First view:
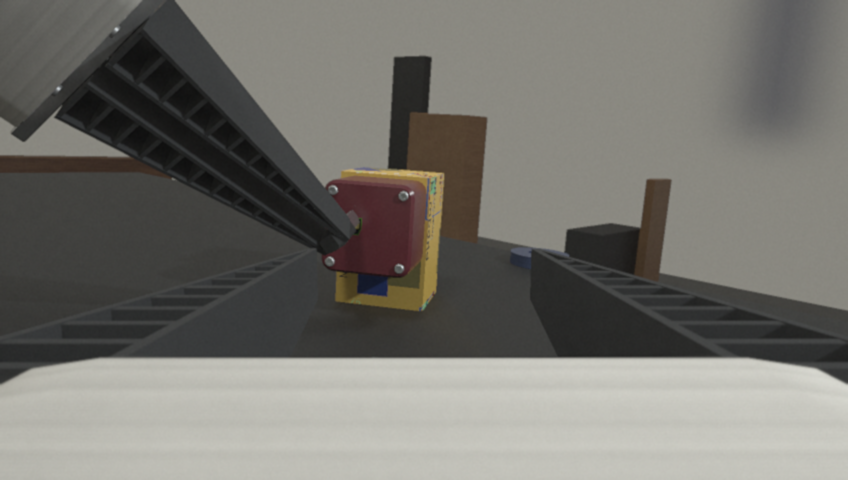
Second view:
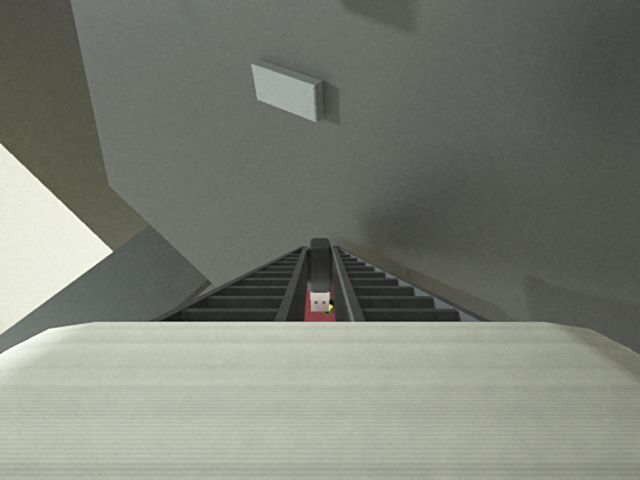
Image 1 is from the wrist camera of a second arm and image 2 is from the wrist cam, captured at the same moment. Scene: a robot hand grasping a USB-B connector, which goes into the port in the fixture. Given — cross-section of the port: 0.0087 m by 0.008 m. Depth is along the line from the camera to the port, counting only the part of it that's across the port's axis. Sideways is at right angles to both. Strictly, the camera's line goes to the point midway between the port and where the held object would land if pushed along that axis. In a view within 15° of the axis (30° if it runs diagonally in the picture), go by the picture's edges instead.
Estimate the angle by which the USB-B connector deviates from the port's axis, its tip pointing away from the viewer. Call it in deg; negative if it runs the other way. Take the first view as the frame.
-6

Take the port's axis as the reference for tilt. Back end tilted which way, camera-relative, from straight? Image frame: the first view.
Away from the camera.

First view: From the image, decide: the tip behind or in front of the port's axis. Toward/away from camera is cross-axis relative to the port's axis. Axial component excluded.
in front

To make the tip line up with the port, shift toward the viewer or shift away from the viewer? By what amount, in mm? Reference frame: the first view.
1.7 mm away

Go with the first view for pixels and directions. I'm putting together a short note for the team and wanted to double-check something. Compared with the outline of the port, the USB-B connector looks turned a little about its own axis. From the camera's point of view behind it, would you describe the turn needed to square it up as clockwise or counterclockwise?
Clockwise

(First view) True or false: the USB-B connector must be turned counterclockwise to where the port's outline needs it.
False
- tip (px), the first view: x=351, y=219
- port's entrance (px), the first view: x=352, y=226
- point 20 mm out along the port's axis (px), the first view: x=340, y=231
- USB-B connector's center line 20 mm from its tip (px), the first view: x=339, y=233
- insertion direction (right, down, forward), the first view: [0.18, -0.16, 0.97]
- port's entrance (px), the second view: x=325, y=303
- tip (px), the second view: x=319, y=306
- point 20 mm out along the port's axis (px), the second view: x=319, y=275
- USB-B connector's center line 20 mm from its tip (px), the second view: x=320, y=271
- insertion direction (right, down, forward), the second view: [0.13, 0.71, 0.69]
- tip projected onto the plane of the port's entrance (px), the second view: x=320, y=309
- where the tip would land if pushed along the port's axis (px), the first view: x=352, y=218

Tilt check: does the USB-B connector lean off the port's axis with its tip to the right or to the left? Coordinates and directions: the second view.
left

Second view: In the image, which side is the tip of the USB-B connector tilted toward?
Left

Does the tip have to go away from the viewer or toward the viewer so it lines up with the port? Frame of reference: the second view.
away

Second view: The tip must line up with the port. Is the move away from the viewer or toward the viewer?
away
